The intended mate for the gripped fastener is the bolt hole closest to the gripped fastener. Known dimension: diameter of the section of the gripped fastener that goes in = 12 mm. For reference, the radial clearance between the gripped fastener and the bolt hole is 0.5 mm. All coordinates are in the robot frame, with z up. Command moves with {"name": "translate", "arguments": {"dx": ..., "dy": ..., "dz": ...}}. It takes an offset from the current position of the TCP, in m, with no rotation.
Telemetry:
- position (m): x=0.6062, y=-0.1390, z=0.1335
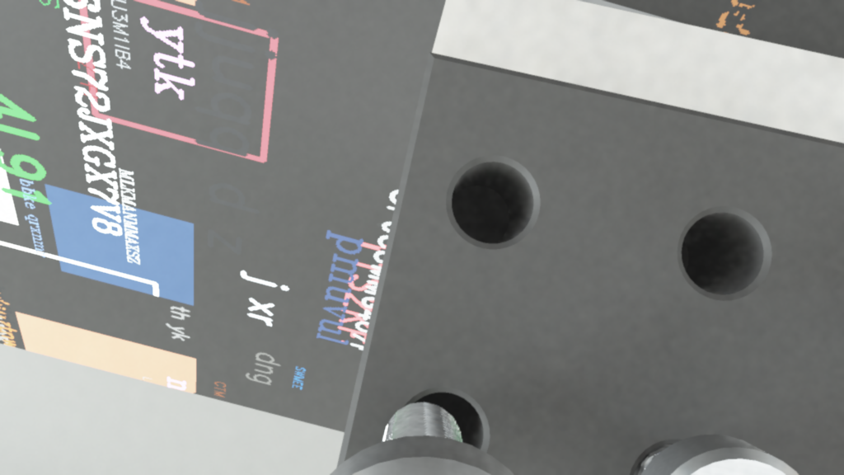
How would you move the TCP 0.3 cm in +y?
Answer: {"name": "translate", "arguments": {"dx": 0.0000, "dy": 0.0030, "dz": 0.0000}}
